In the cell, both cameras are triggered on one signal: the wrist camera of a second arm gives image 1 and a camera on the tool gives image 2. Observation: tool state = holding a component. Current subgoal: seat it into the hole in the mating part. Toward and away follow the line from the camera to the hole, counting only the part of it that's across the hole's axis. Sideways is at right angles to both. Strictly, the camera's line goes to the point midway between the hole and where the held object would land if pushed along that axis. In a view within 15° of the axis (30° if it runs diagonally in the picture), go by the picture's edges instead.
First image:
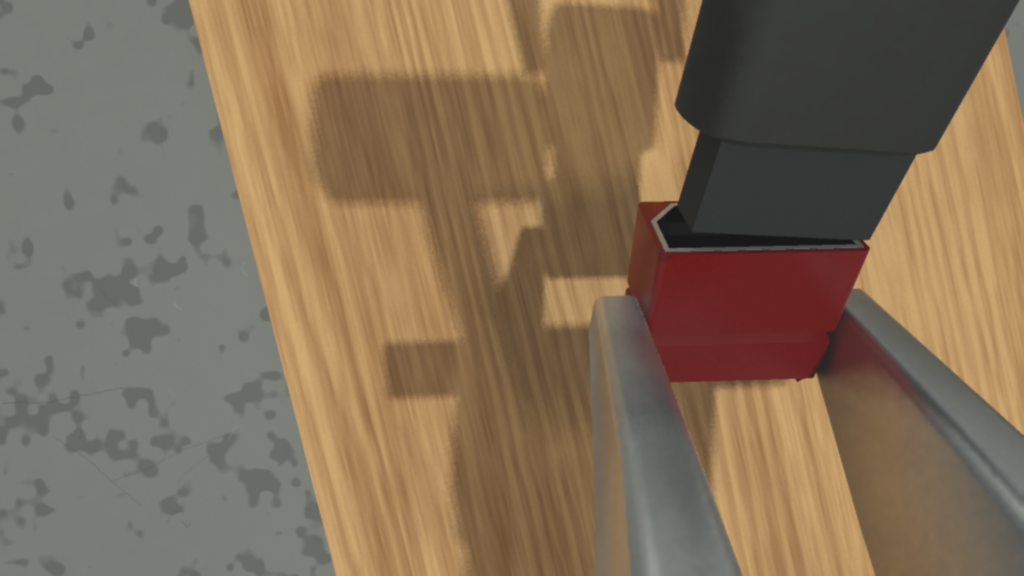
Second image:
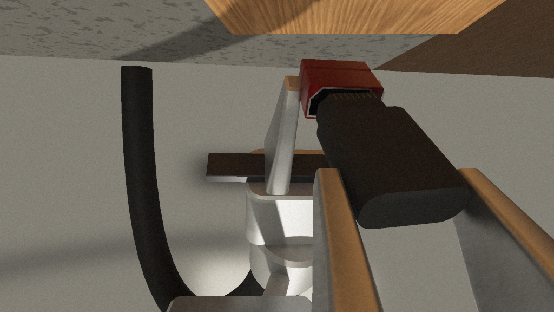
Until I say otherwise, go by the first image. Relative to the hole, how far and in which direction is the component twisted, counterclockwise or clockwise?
It's twisted 2° counterclockwise.
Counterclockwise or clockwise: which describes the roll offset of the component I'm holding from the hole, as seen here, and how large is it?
Counterclockwise, 2°.
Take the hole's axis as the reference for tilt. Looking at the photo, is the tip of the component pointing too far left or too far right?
It's pointing too far left.
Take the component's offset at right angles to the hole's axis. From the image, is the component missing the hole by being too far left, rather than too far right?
No
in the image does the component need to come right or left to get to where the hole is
left
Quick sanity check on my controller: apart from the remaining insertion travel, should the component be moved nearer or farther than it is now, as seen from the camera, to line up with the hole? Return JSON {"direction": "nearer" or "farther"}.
{"direction": "nearer"}
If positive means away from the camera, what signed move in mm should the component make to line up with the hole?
-0.8 mm
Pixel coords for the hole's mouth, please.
(747, 224)
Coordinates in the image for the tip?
(764, 216)
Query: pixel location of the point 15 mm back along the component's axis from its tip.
(810, 102)
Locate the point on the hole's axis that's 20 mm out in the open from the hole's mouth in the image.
(790, 68)
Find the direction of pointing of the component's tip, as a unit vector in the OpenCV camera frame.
[-0.10, 0.79, 0.60]
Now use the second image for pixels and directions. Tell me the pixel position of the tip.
(349, 105)
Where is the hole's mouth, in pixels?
(343, 103)
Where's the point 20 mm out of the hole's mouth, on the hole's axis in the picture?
(358, 136)
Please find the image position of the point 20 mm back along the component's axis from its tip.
(370, 139)
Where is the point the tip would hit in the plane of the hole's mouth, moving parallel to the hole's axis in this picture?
(348, 103)
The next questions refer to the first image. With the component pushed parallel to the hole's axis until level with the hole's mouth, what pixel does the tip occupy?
(761, 224)
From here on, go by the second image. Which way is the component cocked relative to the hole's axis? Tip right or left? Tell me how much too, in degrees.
4 deg left
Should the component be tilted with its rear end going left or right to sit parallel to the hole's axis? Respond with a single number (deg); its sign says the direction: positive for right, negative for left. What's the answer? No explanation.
-4
